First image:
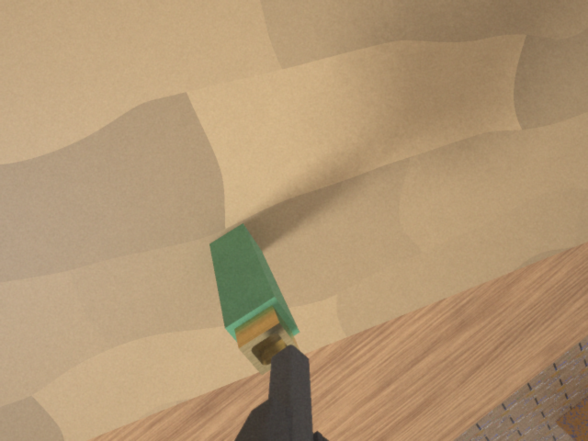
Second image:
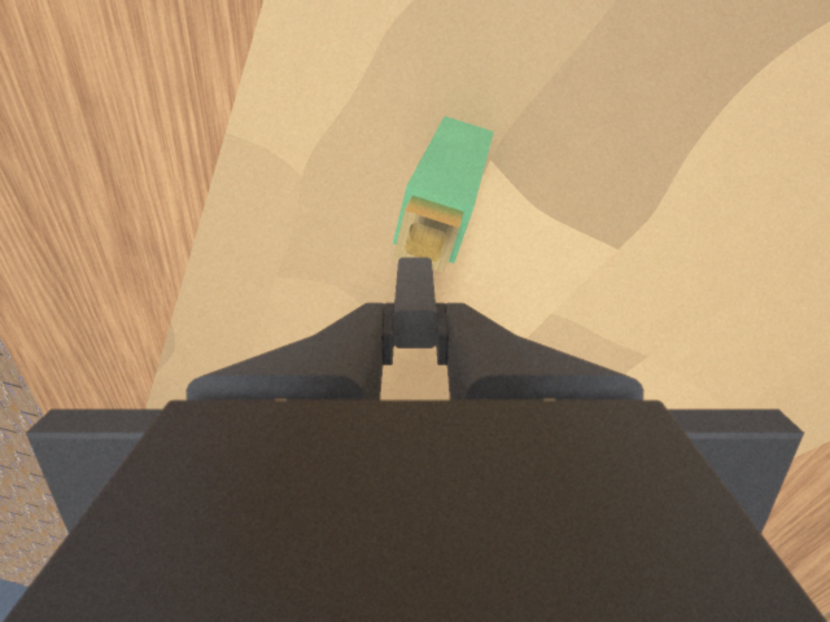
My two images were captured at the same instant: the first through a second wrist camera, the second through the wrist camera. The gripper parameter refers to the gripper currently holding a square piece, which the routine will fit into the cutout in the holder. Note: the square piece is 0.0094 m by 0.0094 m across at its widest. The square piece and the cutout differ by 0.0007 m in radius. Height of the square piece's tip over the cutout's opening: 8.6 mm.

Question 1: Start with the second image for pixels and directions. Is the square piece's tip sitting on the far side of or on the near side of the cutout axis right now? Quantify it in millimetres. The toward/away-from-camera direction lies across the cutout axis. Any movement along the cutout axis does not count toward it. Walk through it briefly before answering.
The second image: leading end at [414, 273], cutout at [425, 242]
The first image: leading end at [290, 359], cutout at [270, 349]
Let g be the gap along the axis, d the offset away from the second image's camera, and s the offset to the right in the second image
s ≈ 0.4 mm
In the second image it looks 8.9 mm out along the axis: 0.52 g + 0.85 d = 8.9
In the first image it looks 5.0 mm out along the axis: 0.7 g - 0.14 d - 0.7 s = 5.0
Solving: g = 8.6 mm, d = 5.2 mm
Answer: far side, 5.2 mm
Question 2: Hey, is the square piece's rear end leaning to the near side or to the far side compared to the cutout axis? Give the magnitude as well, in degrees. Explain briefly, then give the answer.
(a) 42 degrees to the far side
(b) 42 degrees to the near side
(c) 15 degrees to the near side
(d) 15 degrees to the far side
Leading end at [414, 273]
30 mm back along its center line: [414, 321]
If it were straight, that would be at [388, 342]
The difference has a component of 25.6 px to the near side
At about 3.25 px/mm, that's 25.6 / 3.25 = 7.9 mm
Its rear end leans asin(7.9 / 30) = 15° that way, so its leading end points to the far side
Answer: c
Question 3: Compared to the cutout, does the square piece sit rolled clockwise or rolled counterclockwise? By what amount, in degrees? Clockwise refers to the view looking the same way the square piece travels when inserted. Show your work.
Across its leading end, its midline runs from [398, 273] to [431, 273]
Matched to the cutout, that would run from [398, 269] to [431, 277]
So it's rolled about 15° counterclockwise
Answer: counterclockwise, 15 degrees
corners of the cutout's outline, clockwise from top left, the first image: [249, 349], [276, 331], [290, 350], [264, 367]
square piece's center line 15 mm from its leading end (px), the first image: [289, 399]
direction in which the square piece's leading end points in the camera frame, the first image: [0.00, -0.38, 0.92]
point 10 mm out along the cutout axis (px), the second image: [418, 261]
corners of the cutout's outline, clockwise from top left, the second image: [411, 221], [448, 232], [438, 263], [403, 252]
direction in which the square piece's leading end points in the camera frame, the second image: [0.00, -0.43, 0.90]
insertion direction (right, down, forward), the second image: [0.21, -0.60, 0.77]
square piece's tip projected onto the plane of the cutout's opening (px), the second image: [421, 257]
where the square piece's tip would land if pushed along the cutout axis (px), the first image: [283, 341]
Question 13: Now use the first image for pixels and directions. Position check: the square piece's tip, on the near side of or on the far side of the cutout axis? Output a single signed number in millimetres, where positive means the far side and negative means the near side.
-1.2
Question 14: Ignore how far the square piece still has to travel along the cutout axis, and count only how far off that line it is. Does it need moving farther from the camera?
Yes.
